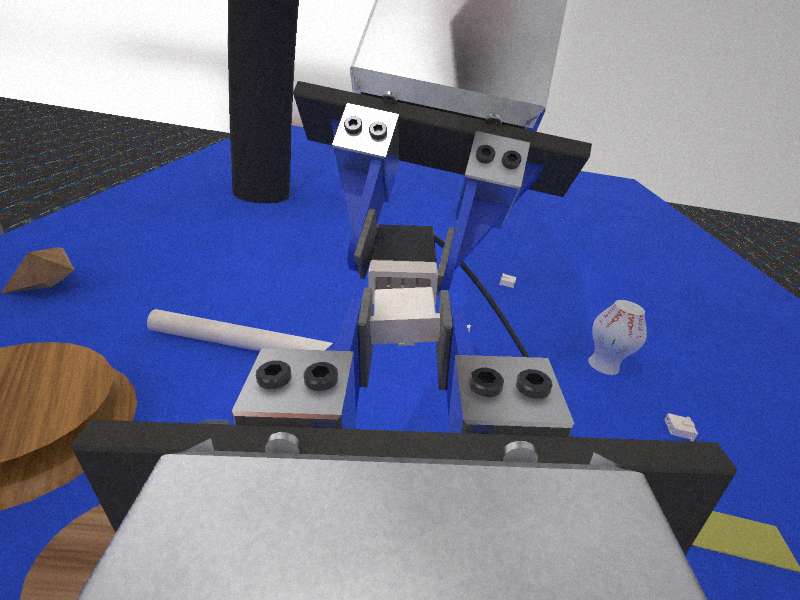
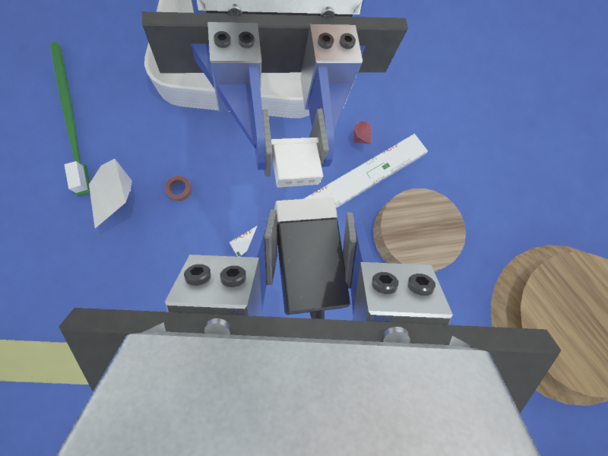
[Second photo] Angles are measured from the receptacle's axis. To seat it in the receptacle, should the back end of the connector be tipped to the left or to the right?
right
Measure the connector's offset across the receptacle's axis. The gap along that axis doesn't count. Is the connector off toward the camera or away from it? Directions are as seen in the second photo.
toward
